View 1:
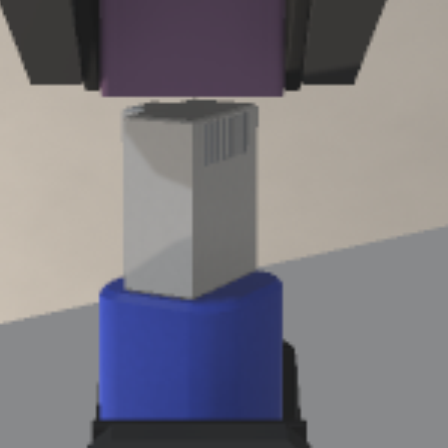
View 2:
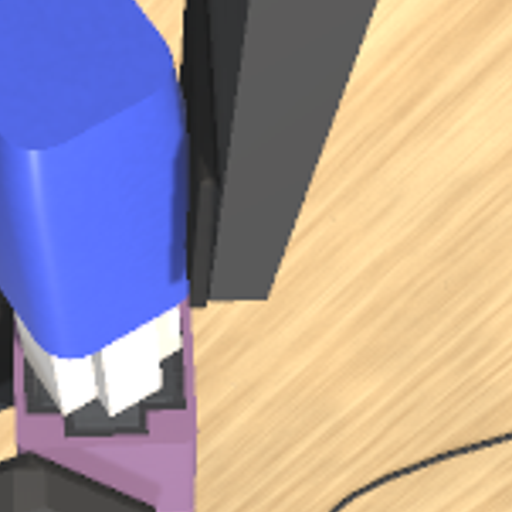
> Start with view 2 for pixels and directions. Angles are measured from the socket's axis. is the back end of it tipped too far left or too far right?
left
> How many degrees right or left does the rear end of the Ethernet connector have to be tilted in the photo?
2° right.
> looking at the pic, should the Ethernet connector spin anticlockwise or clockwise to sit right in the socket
clockwise
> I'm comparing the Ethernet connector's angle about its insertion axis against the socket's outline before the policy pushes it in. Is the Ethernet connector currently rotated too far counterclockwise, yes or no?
Yes.
